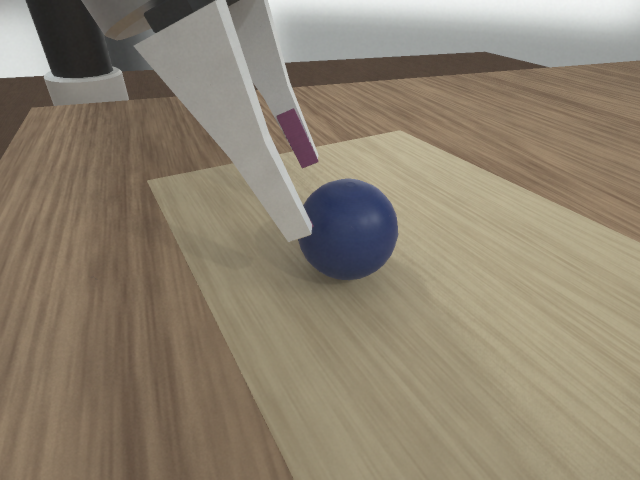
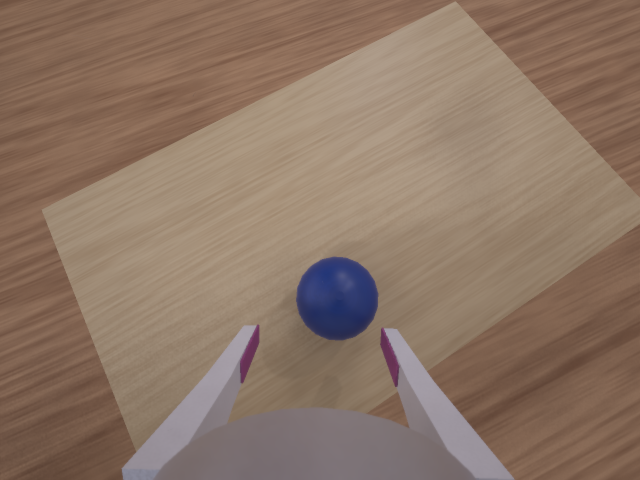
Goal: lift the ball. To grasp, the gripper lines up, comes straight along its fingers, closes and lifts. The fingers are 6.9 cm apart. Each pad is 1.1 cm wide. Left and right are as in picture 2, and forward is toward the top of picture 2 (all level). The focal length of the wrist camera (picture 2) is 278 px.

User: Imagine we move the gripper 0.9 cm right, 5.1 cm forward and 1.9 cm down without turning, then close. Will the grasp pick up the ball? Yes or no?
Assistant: No

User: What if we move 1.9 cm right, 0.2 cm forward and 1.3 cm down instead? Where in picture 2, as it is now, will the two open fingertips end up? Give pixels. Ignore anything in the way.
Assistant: (295, 328) and (407, 331)

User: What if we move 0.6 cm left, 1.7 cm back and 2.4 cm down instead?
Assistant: (256, 357) and (364, 359)
